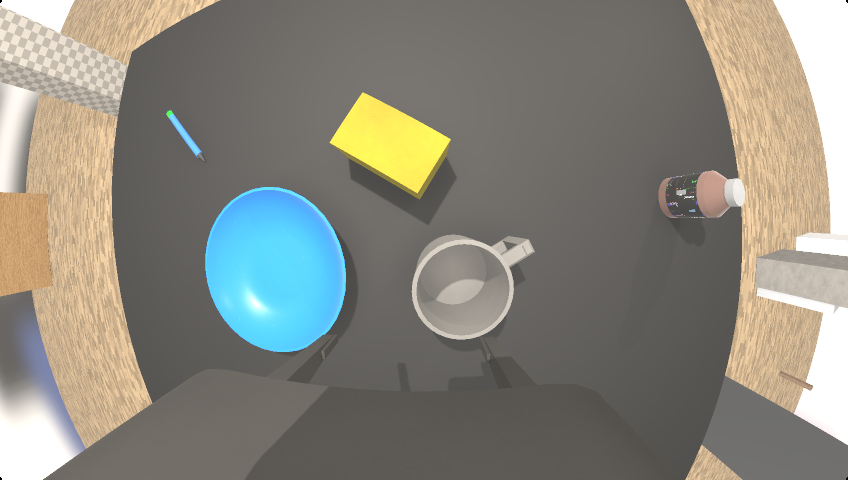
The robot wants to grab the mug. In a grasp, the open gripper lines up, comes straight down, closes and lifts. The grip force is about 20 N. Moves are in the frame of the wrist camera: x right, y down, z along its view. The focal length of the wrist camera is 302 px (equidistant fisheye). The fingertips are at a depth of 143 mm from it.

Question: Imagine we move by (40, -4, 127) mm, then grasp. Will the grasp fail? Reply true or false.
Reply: true

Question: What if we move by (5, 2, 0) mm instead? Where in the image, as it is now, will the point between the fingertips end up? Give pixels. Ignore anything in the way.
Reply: (418, 345)

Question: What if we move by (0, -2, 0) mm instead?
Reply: (407, 336)

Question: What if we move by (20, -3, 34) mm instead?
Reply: (443, 317)
